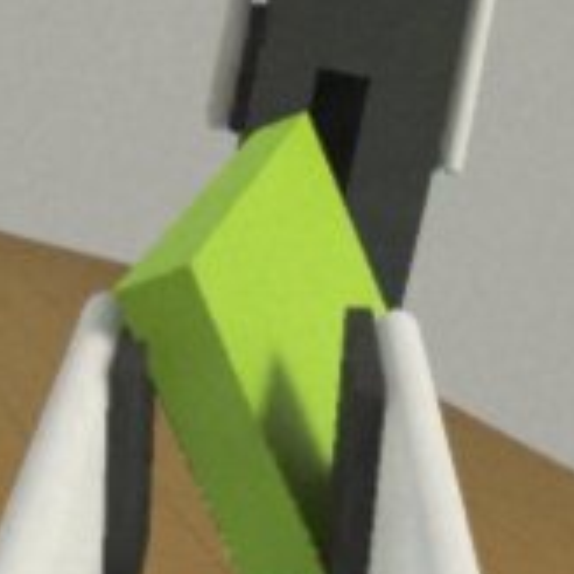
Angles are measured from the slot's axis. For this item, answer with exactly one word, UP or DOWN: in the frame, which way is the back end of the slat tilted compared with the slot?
UP
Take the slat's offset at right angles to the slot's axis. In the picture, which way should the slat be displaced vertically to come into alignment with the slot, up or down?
Up
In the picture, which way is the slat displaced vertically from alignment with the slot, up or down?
Down
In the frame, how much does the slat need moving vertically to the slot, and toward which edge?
2 mm, toward the top edge
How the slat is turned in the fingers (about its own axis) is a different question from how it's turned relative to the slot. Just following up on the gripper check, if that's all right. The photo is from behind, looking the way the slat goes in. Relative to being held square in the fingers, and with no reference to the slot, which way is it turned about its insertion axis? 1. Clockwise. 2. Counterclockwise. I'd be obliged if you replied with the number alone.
2
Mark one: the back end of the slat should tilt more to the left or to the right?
right
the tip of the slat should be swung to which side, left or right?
left
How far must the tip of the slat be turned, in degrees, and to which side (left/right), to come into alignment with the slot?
7 degrees, left
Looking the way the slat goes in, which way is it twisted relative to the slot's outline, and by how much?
Counterclockwise, 34°
